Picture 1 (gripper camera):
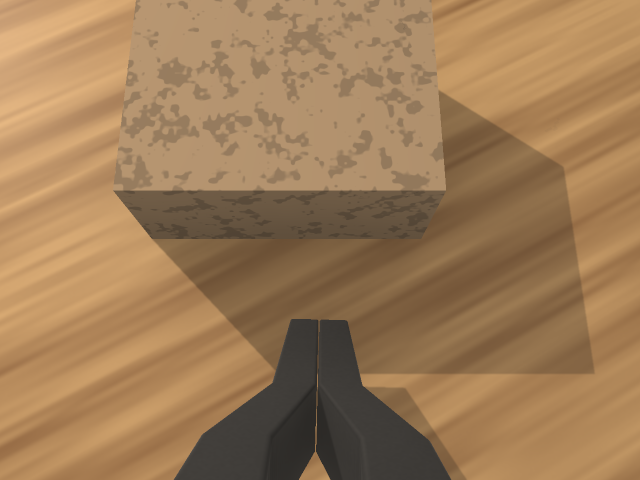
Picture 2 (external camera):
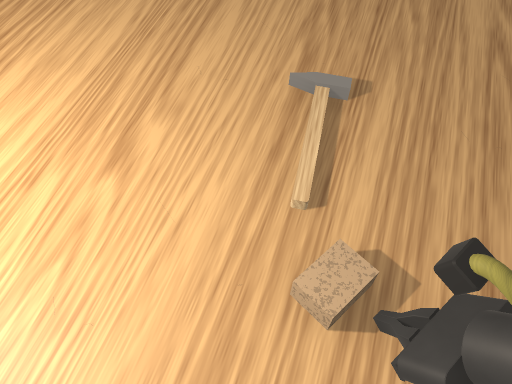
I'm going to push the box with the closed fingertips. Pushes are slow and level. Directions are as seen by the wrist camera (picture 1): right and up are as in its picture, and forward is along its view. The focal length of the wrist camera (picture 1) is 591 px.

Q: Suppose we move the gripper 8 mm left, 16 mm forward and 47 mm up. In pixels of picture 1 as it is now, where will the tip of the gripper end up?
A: (288, 154)

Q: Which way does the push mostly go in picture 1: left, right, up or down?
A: up

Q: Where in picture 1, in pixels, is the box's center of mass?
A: (285, 122)

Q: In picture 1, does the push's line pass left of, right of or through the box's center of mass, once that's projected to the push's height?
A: Through it

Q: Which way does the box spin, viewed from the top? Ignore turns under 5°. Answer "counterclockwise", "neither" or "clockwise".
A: neither

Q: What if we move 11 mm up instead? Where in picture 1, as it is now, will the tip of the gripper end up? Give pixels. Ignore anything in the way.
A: (317, 304)

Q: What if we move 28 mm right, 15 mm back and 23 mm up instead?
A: (452, 253)
